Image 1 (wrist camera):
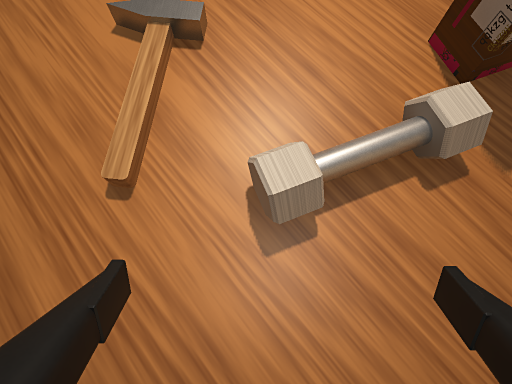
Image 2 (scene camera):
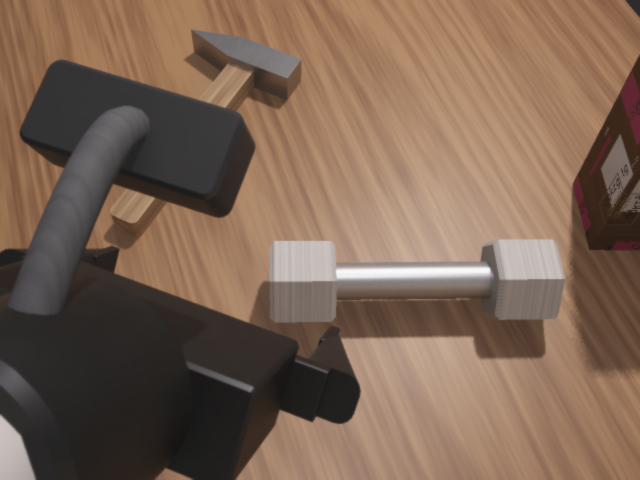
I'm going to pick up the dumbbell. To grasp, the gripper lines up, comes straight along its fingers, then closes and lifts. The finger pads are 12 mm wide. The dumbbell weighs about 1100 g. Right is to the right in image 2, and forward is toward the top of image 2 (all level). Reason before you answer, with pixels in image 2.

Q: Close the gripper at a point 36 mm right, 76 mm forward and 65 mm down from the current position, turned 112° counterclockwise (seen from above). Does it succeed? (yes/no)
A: Open fingertips: [295, 170] and [296, 322]
Their height above the table: 65 mm
Way in: clear.
Between the pads: nothing. They close 15 mm short of it.
Answer: no
